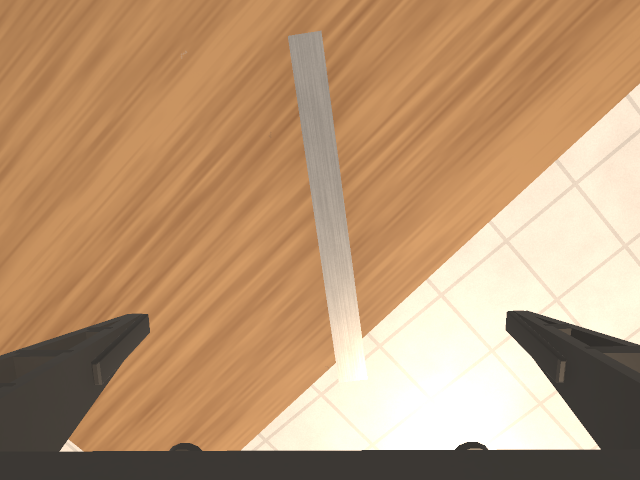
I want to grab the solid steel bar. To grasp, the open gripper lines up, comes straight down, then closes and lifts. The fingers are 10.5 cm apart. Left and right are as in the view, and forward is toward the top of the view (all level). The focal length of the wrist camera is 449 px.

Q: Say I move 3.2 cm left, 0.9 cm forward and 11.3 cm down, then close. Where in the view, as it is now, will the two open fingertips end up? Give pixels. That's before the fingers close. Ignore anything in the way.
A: (168, 224) and (363, 222)

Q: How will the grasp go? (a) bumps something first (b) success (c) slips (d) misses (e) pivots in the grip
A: b

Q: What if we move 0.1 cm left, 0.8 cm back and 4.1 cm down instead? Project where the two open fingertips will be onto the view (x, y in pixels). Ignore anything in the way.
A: (189, 300) and (459, 297)

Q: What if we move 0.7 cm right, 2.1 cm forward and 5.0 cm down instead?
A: (210, 222) and (477, 220)
